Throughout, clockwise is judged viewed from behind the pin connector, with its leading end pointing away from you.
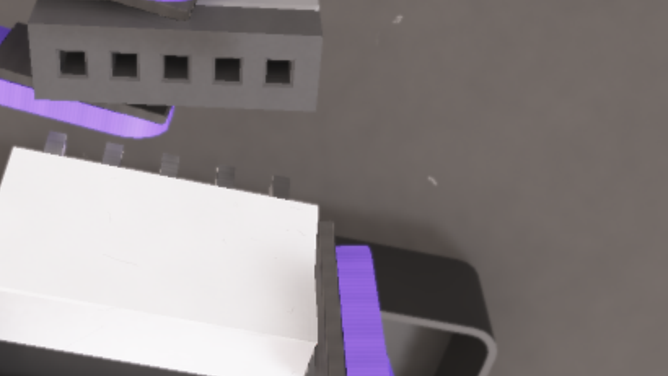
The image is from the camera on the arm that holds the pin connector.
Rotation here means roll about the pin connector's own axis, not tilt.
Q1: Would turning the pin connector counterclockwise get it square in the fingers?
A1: Yes
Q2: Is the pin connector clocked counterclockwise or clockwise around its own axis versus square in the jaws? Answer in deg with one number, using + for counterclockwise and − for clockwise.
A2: -12
